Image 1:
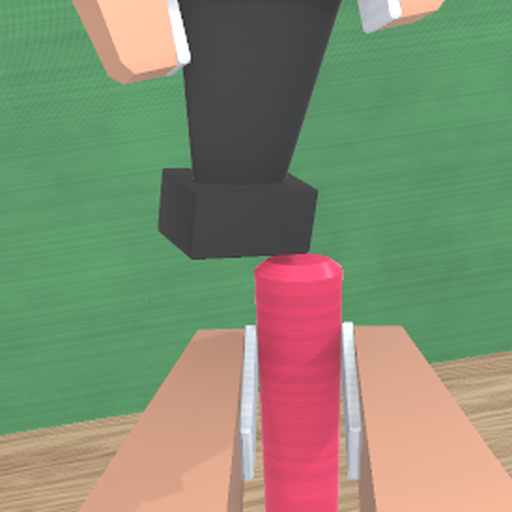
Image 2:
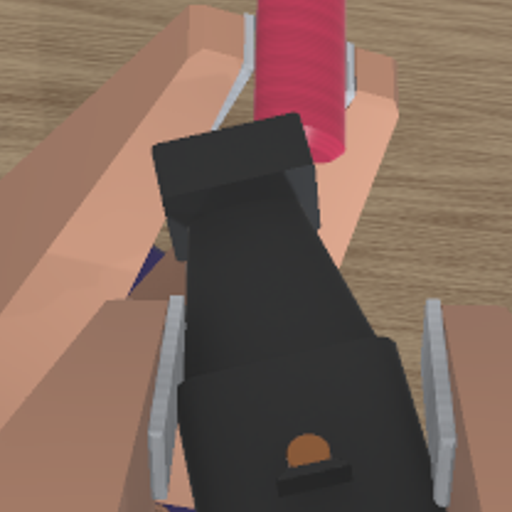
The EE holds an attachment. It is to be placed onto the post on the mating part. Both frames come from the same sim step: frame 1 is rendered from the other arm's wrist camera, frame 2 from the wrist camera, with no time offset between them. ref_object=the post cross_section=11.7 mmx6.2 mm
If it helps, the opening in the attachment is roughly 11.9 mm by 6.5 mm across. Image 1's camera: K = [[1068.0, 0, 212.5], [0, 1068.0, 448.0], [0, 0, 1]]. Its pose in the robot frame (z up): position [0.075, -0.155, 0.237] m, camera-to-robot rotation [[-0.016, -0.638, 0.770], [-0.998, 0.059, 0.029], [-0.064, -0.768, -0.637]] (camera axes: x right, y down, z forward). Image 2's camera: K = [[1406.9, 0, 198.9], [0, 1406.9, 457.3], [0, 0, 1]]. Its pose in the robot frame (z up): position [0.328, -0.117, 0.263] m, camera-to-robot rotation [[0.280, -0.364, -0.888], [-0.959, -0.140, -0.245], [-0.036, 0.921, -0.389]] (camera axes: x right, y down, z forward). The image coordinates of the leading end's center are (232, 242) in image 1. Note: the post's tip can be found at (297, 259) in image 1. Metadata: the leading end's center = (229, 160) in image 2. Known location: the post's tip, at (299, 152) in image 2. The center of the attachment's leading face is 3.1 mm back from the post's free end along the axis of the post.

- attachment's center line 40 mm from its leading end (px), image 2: (304, 457)
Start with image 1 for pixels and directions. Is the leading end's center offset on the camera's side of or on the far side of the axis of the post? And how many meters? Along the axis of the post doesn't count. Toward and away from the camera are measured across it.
camera's side, 0.0003 m
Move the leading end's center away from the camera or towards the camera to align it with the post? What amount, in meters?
away, 0.0003 m
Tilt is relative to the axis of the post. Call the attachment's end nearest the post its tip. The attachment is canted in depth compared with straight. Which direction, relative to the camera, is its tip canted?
Toward the camera
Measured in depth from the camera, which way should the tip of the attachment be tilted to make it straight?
Away from the camera
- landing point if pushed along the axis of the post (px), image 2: (230, 138)
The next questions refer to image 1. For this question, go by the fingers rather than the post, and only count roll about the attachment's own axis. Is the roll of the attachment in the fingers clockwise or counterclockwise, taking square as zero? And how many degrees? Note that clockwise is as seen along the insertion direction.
counterclockwise, 5 deg
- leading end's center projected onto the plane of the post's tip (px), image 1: (234, 263)
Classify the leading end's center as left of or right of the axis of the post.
left
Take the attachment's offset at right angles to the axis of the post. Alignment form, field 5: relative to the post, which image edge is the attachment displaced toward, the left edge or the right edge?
Left edge
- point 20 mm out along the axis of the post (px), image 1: (295, 112)
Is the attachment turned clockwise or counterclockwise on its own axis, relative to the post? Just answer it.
counterclockwise
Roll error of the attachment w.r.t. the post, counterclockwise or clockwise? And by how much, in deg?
counterclockwise, 29 deg
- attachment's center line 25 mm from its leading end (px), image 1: (256, 38)
